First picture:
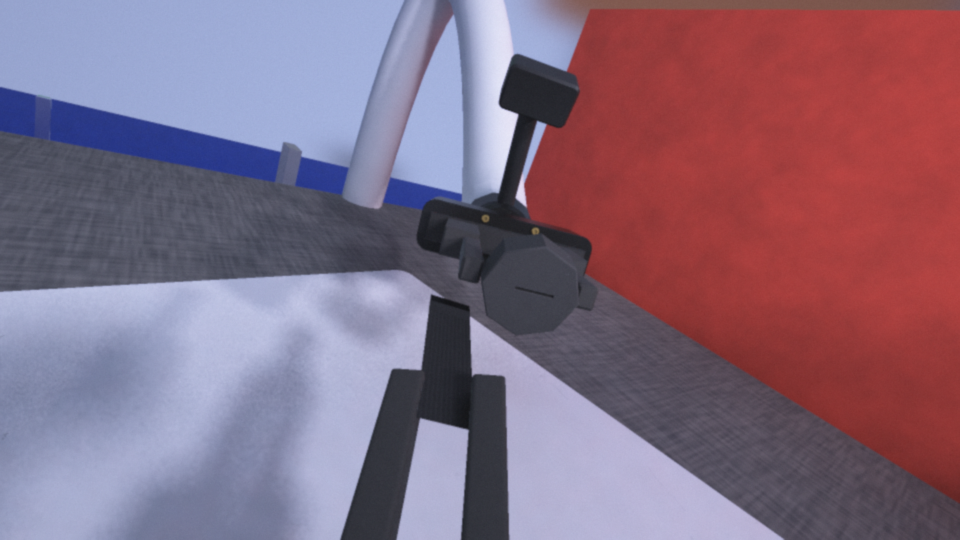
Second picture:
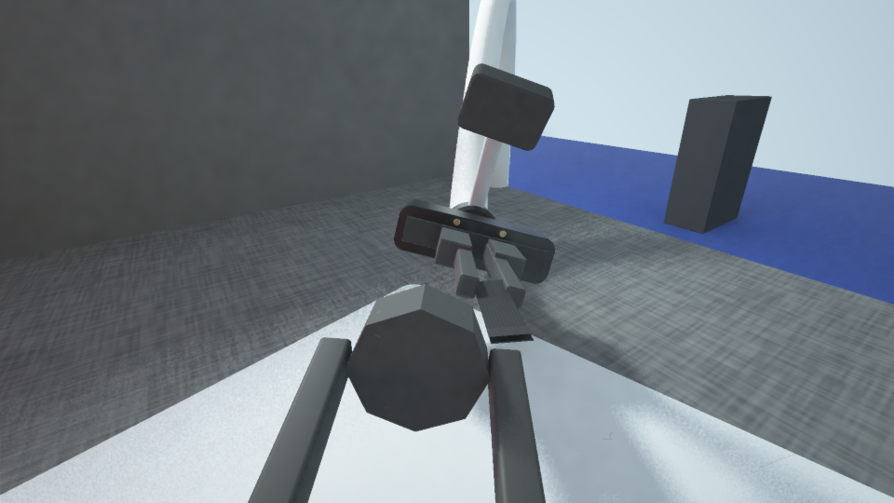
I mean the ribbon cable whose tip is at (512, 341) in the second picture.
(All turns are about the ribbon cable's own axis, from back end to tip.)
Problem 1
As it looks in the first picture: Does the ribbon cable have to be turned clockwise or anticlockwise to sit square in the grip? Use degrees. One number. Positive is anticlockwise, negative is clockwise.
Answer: 18
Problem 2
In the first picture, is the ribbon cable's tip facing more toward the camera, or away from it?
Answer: Away
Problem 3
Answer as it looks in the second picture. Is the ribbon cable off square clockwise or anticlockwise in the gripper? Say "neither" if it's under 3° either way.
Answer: Anticlockwise
